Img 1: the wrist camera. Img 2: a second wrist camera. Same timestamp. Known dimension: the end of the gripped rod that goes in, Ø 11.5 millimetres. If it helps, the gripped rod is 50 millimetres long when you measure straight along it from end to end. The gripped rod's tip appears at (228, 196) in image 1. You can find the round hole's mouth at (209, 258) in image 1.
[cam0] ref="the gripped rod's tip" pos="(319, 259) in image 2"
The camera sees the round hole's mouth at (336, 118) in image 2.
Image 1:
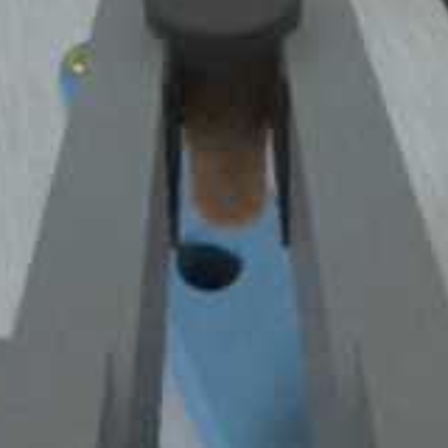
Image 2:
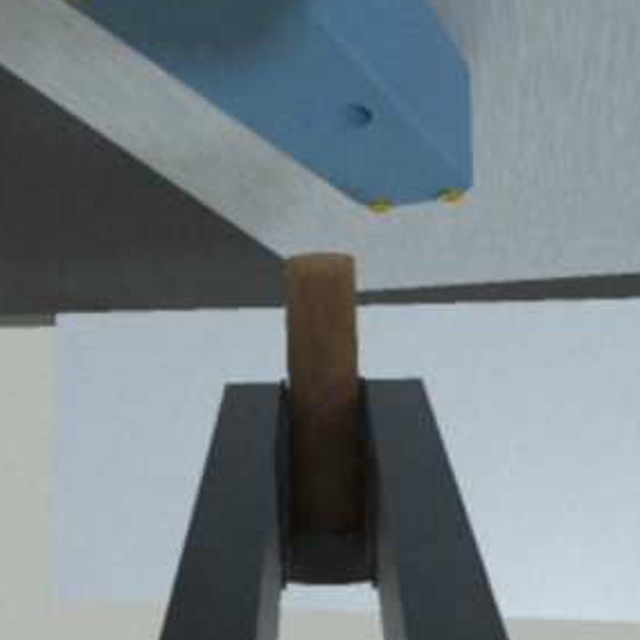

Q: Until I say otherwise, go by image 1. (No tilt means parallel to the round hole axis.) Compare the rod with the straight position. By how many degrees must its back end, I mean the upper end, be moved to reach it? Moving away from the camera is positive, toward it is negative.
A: -1.9°

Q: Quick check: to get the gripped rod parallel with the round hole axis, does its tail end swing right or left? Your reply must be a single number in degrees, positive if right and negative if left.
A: 1.5
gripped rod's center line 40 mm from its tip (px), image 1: (223, 26)
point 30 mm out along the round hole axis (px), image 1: (208, 169)
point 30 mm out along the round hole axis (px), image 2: (337, 296)
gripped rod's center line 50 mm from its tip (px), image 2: (328, 573)
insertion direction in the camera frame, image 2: [0.00, -1.00, 0.10]
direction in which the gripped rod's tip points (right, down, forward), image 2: [-0.02, -1.00, 0.07]
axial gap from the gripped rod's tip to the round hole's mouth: 24 mm
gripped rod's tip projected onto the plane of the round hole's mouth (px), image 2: (318, 115)
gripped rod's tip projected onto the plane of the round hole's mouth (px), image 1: (226, 266)

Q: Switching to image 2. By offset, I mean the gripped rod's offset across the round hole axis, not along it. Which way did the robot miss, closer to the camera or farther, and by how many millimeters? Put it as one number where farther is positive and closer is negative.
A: -1 mm
